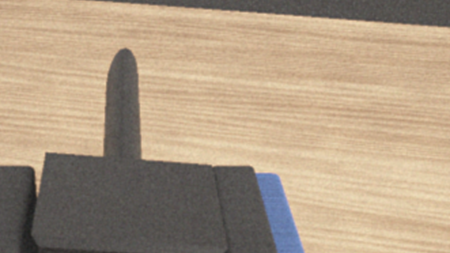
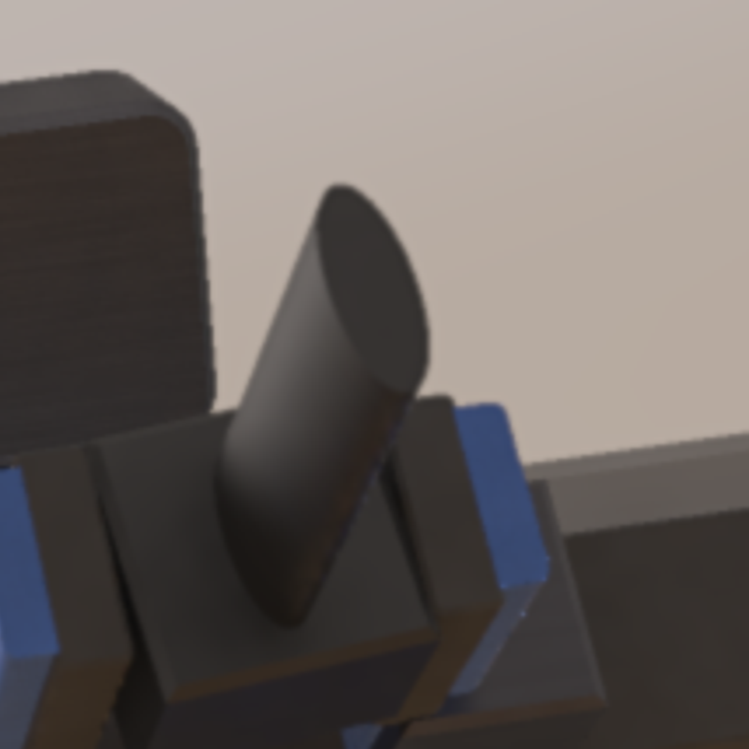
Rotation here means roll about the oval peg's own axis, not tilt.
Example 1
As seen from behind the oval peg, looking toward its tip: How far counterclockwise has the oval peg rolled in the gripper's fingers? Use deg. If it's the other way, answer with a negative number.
-5
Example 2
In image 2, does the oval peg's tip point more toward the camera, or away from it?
Toward
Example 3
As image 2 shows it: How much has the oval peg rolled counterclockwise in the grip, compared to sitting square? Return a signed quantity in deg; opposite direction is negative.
5
